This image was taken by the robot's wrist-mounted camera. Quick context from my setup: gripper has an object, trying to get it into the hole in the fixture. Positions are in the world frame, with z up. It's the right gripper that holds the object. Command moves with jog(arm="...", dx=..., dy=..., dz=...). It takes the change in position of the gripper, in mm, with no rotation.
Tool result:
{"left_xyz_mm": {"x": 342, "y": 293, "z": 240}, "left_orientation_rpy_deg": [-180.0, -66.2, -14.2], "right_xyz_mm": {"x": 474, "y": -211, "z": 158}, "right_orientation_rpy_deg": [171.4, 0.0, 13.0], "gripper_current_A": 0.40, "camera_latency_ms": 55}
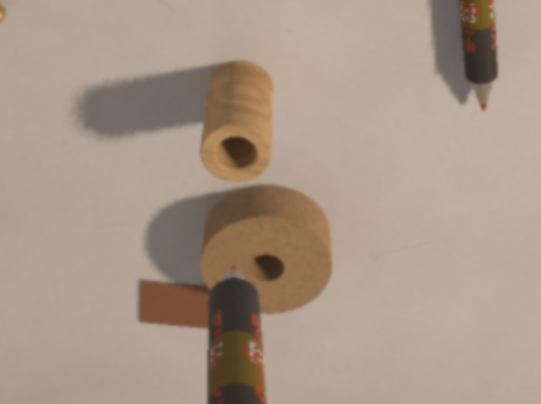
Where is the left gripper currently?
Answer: {"x": 342, "y": 293, "z": 240}

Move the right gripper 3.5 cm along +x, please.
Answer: jog(arm="right", dx=35, dy=0, dz=0)
